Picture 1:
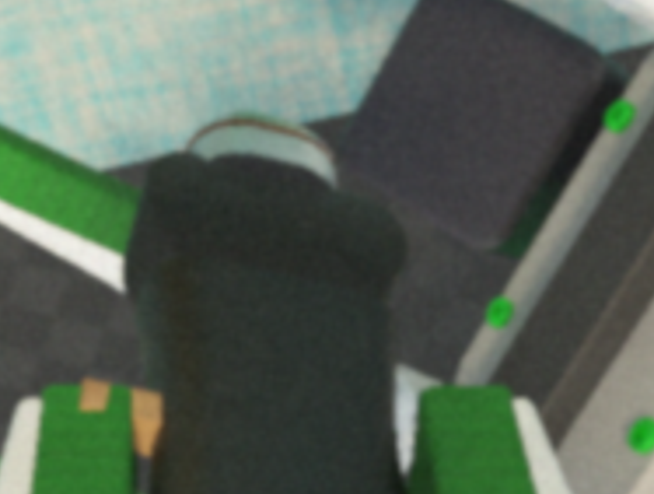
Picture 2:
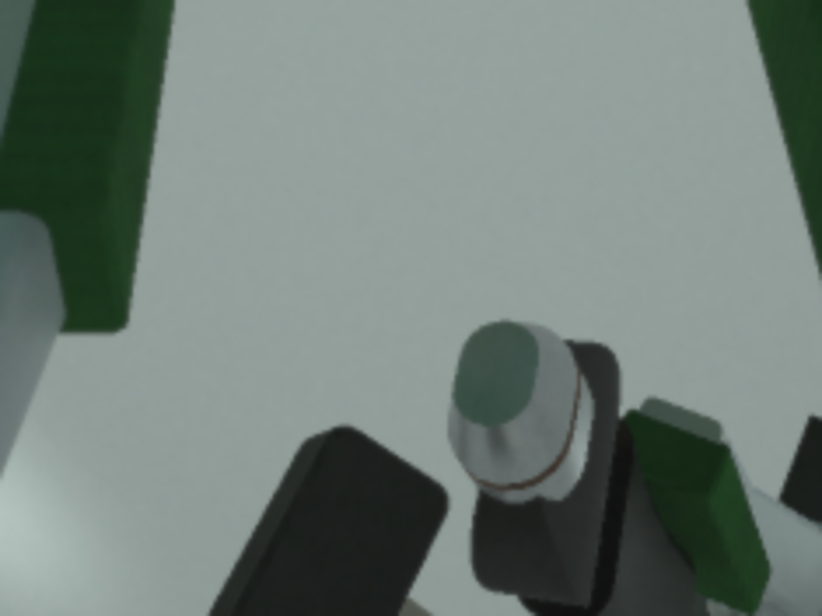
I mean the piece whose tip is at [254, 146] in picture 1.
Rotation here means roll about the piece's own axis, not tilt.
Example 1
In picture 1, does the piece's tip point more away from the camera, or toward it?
away
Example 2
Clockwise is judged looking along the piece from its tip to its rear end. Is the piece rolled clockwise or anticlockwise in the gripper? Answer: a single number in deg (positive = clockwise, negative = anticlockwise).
-15
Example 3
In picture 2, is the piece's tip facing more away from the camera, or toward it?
toward
